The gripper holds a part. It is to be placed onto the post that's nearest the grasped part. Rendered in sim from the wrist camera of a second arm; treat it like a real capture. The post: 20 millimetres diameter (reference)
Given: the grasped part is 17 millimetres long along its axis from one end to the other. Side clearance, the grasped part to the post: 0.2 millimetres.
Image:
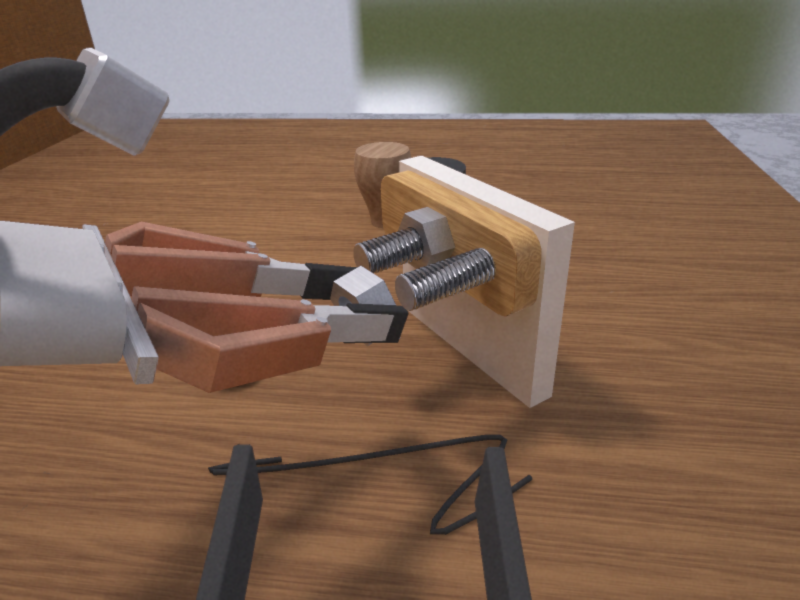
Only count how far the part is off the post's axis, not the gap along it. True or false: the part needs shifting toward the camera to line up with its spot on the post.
True
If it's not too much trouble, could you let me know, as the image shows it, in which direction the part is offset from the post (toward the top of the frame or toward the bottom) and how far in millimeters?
Toward the top of the frame, 2.3 mm
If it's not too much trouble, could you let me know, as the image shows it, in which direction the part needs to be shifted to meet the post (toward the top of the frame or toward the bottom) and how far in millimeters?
Toward the bottom of the frame, 2.3 mm
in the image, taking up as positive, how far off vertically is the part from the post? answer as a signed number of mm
+2.3 mm
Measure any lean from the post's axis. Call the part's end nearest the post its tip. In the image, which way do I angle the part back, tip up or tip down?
Tip down
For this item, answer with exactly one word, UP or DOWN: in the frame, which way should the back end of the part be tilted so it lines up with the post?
UP
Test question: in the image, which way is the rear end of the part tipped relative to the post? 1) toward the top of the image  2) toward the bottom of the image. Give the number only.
2
